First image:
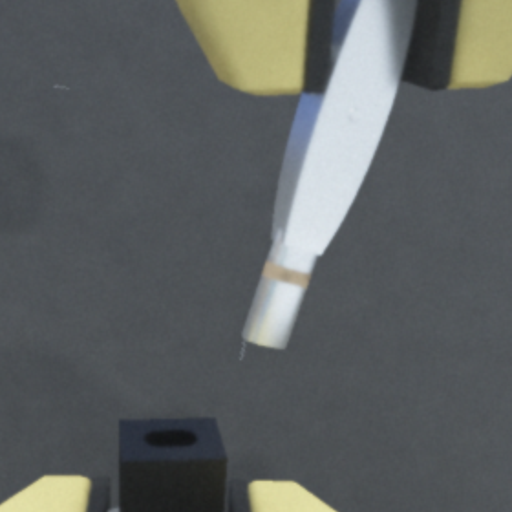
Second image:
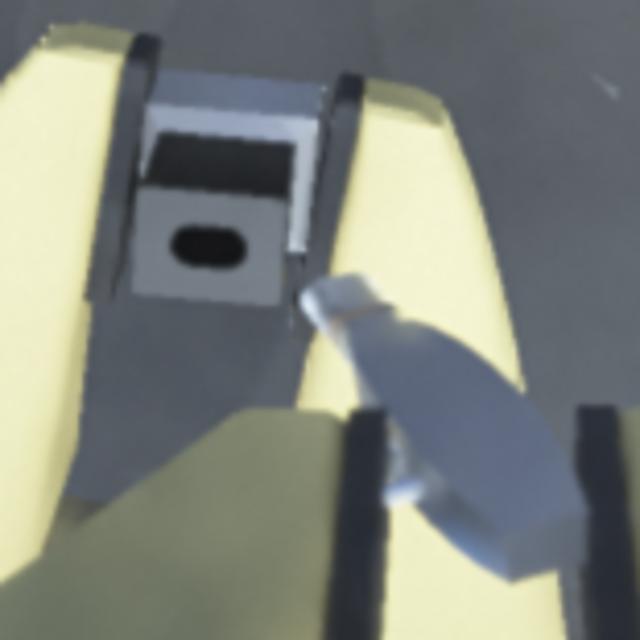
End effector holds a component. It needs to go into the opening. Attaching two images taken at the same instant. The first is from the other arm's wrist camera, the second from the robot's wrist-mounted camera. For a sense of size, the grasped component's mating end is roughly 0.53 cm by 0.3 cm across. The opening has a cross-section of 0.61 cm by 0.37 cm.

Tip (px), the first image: (263, 342)
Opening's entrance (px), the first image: (170, 438)
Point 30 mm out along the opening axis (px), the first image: (177, 171)
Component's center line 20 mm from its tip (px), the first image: (323, 166)
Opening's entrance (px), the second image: (209, 247)
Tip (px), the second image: (338, 293)
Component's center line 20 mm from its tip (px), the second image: (423, 395)
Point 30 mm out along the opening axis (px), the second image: (156, 452)
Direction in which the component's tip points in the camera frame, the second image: [-0.31, -0.19, 0.93]
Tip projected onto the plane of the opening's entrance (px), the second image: (344, 232)
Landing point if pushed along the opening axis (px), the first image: (257, 426)
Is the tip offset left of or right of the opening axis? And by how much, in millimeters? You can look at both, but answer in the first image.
9.7 mm right
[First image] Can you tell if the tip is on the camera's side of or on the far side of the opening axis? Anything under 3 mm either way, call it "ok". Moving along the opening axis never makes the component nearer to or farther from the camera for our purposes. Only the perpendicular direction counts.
Far side
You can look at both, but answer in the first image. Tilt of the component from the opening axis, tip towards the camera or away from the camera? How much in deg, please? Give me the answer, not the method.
11.5 degrees towards
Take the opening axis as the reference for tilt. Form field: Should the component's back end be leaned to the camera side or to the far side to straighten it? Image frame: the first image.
The back end should be leaned 11.5° to the camera side.
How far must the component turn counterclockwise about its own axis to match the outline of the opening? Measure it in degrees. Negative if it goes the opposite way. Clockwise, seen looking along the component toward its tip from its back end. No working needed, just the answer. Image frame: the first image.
-13.3
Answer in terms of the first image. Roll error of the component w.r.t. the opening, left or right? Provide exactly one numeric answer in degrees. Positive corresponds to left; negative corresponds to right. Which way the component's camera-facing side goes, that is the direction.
-13.3
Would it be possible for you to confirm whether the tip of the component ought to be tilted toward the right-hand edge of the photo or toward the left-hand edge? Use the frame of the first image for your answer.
It ought to be tilted toward the right-hand edge.
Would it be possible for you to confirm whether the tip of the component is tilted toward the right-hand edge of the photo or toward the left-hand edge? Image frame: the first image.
It is tilted toward the left-hand edge.
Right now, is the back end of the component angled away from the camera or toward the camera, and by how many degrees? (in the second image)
Toward the camera, 10.2 degrees
